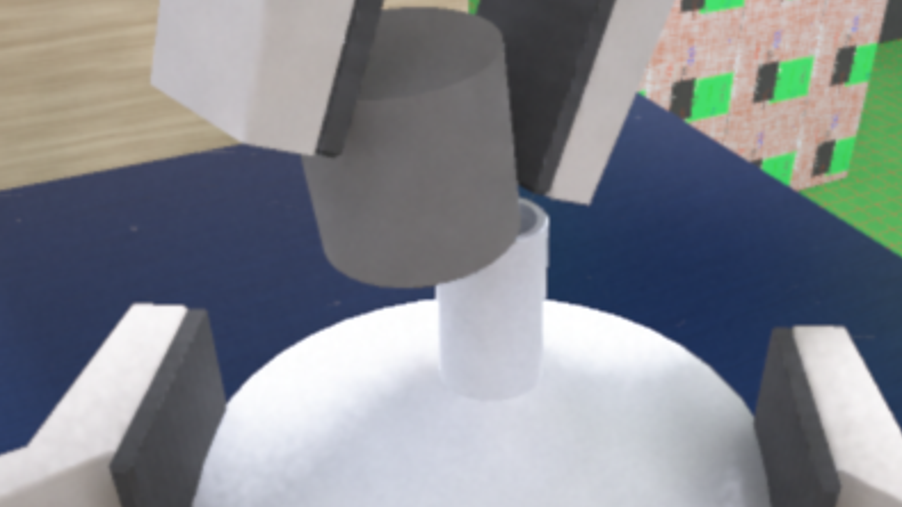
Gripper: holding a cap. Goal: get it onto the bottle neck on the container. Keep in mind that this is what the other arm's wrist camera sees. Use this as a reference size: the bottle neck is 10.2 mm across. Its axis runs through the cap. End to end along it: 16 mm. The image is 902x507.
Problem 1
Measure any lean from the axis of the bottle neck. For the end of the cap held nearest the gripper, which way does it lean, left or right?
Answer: left

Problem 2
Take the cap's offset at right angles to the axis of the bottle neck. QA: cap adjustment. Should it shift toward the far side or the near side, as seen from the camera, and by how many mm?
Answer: Far side, 5.3 mm

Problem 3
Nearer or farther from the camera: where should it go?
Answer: farther

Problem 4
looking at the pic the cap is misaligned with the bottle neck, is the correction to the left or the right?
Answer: to the right

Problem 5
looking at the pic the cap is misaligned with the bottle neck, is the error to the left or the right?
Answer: to the left

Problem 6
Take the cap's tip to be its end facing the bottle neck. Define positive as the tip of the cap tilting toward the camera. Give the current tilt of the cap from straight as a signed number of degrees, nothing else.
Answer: -5
